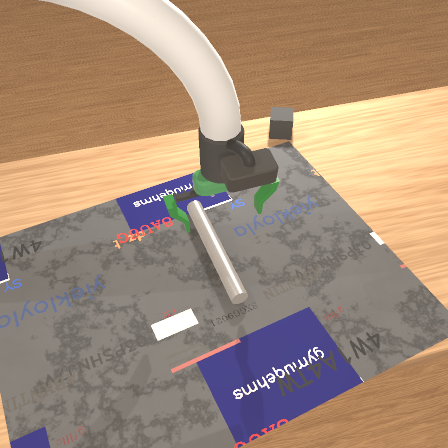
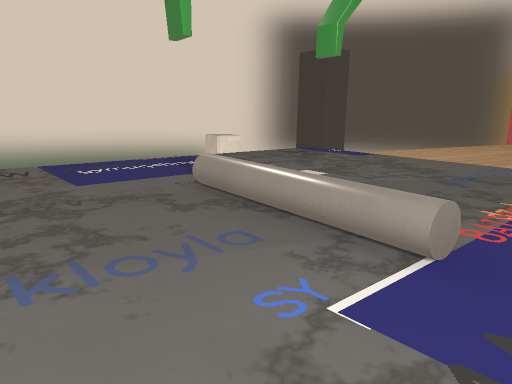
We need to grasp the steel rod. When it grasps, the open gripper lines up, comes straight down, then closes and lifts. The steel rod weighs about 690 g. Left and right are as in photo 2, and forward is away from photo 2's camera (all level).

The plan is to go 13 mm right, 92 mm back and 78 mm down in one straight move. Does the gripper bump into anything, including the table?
Yes.
